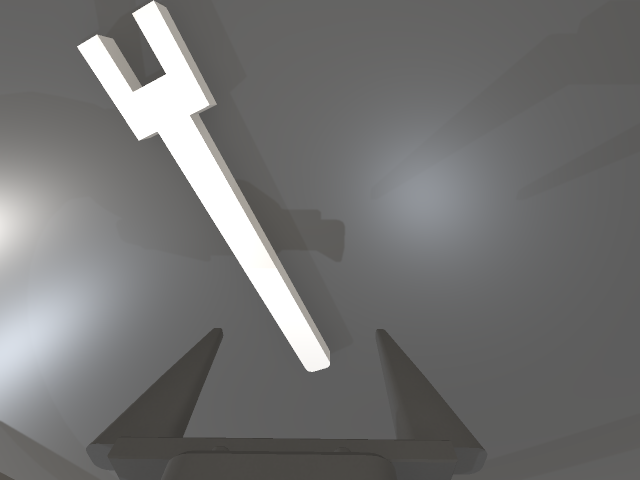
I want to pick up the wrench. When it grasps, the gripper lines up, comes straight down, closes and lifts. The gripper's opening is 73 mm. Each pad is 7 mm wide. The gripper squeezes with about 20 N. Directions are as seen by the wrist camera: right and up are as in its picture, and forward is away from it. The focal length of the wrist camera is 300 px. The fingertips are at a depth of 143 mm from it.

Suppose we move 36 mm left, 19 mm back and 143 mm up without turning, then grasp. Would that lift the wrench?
No.

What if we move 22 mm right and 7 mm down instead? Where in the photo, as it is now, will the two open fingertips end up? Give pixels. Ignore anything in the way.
(268, 347) and (421, 348)

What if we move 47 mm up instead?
(222, 234) and (375, 234)

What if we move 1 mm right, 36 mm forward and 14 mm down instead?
(244, 337) and (366, 338)

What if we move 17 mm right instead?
(259, 332) and (412, 333)

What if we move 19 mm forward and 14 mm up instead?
(233, 296) and (368, 297)

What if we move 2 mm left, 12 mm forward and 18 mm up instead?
(226, 291) and (367, 291)
